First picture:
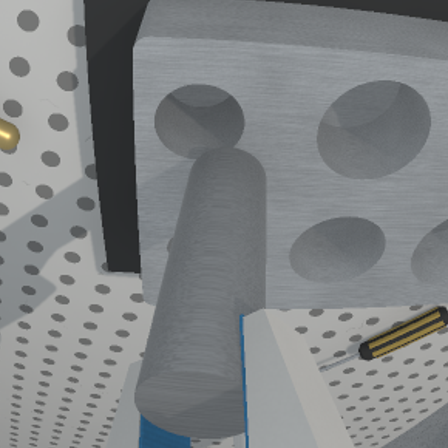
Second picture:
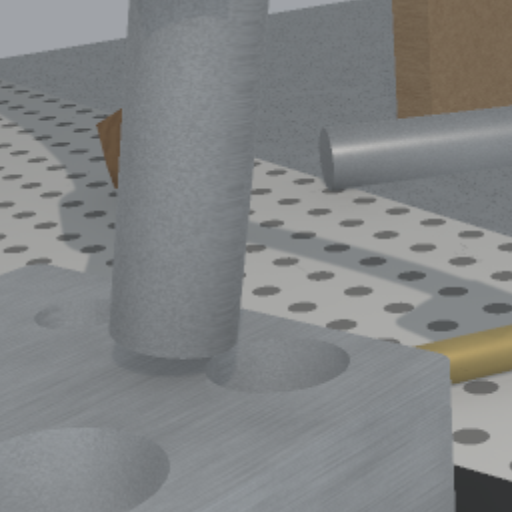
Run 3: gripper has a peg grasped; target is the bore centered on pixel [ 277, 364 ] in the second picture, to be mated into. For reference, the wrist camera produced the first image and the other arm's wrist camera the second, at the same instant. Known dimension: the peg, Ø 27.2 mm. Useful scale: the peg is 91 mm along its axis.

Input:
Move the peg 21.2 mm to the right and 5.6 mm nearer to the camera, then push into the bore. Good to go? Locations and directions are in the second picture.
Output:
Not yet. Swing the peg's rear end 9.7 degrees to the left, pivoting on its tip. Then make that move, and guide it straight in.
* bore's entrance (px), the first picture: (199, 123)
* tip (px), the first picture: (227, 181)
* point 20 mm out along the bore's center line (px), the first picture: (198, 159)
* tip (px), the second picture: (173, 333)
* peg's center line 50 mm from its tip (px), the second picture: (191, 100)
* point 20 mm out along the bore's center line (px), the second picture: (270, 273)
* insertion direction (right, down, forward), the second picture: [0.07, 0.94, 0.33]
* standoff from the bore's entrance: 6.8 mm
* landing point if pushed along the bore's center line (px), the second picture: (176, 363)
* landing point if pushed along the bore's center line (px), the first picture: (227, 169)
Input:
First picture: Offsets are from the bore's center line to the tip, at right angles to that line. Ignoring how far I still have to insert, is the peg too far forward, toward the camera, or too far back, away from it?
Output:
It's too far back.
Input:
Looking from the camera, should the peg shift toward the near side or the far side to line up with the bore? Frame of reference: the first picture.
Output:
Near side
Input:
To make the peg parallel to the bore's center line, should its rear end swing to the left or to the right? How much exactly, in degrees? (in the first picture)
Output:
right, 5.5 degrees
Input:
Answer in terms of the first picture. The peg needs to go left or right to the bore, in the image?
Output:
Left
